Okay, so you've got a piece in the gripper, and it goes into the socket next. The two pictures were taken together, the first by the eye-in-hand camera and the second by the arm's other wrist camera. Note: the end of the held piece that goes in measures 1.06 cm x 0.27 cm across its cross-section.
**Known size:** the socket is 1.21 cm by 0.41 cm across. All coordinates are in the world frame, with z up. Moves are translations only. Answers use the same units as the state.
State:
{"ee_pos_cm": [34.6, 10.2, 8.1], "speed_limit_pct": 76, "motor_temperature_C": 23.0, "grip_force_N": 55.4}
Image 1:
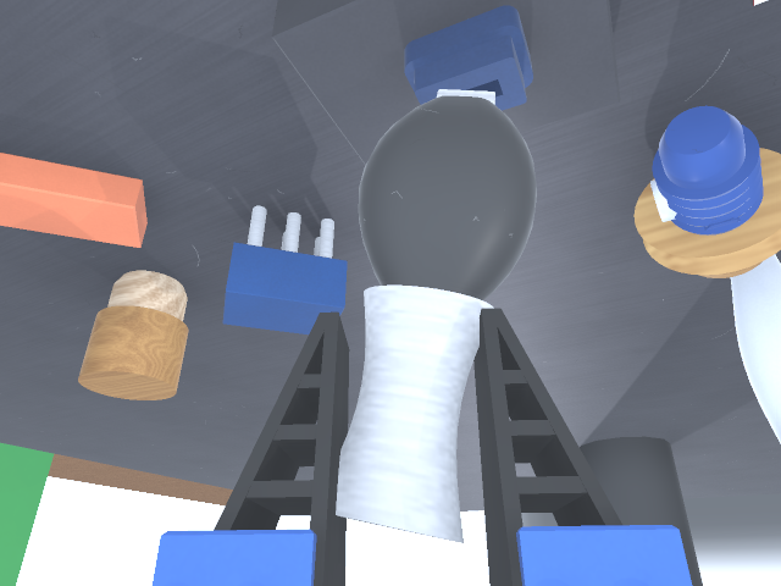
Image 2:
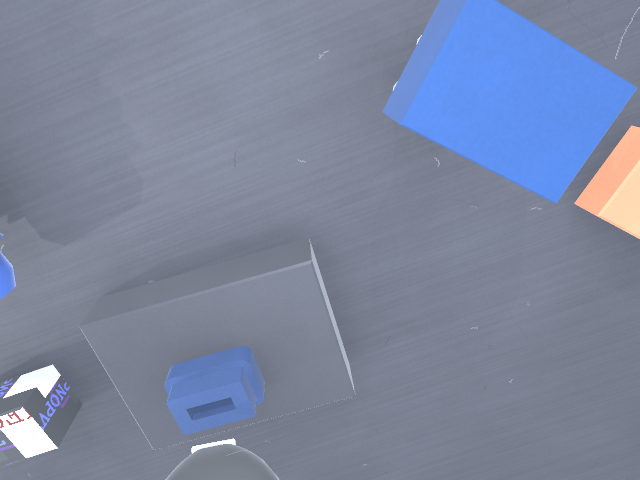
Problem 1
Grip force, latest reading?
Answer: 55.4 N
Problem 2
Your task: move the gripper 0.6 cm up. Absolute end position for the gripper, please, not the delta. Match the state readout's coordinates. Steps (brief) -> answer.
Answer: Now at [34.6, 10.2, 8.1]
Move by [0.0, 0.0, 0.6]
x: 34.6 + 0.0 = 34.6
y: 10.2 + 0.0 = 10.2
z: 8.1 + 0.6 = 8.7
So: [34.6, 10.2, 8.7]
